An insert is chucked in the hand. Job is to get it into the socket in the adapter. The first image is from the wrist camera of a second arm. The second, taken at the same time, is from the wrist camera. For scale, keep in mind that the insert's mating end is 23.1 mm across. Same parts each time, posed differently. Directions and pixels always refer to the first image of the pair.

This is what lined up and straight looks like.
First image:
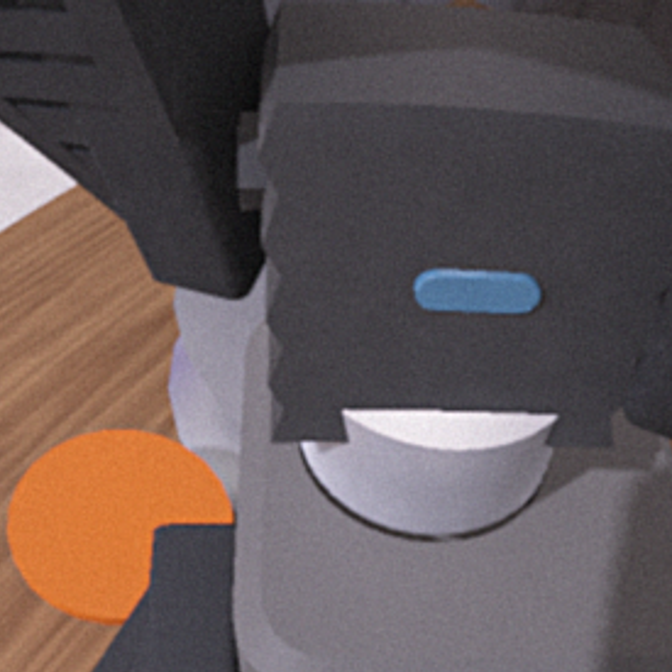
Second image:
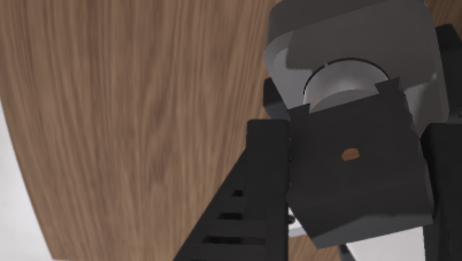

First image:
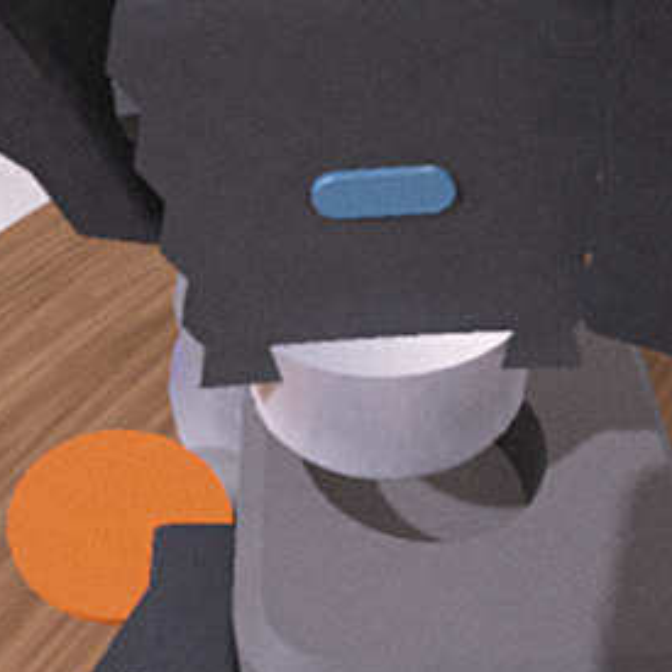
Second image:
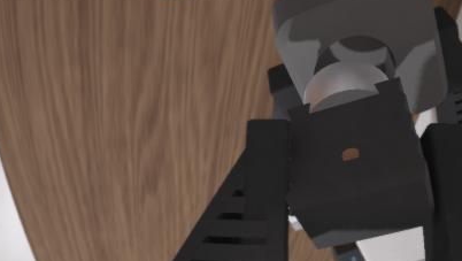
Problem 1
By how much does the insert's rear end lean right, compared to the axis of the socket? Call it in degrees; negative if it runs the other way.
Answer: -6
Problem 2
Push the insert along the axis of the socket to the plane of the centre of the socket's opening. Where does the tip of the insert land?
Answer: (381, 437)
